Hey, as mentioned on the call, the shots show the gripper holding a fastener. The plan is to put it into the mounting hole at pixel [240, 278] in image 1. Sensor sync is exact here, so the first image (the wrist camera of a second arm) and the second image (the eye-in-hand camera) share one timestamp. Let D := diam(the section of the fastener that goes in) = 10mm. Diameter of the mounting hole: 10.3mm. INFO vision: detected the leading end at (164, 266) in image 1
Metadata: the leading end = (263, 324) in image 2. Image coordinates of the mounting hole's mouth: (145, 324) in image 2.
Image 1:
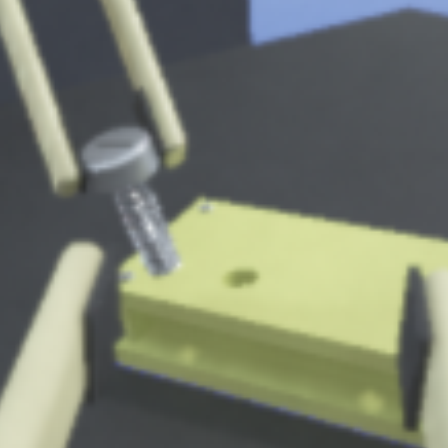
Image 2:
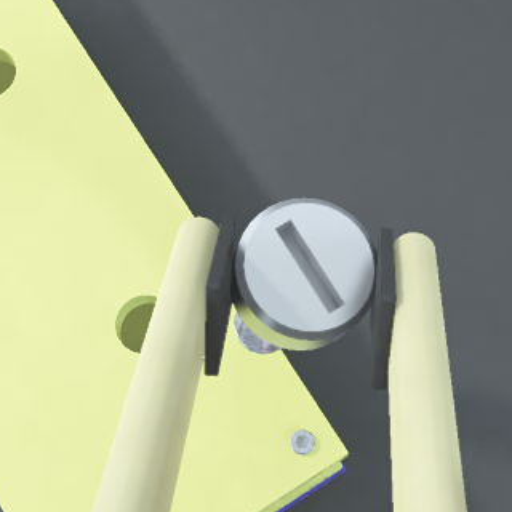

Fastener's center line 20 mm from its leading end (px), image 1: (138, 206)
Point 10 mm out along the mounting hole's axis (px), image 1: (236, 247)
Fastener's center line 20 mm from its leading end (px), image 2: (284, 298)
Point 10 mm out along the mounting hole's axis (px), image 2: (137, 310)
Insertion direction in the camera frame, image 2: [0.03, 0.28, 0.96]
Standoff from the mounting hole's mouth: 10.4 mm
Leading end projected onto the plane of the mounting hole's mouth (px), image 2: (264, 338)
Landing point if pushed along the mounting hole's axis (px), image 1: (170, 298)
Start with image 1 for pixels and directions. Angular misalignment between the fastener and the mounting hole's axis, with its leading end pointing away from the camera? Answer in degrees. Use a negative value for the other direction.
2.2
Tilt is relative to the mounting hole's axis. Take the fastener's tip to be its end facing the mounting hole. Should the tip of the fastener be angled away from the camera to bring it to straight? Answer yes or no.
no
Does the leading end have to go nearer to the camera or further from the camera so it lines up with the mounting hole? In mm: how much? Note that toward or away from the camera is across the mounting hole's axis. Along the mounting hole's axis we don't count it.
4.3 mm further
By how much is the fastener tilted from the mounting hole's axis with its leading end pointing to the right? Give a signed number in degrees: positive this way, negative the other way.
10.1
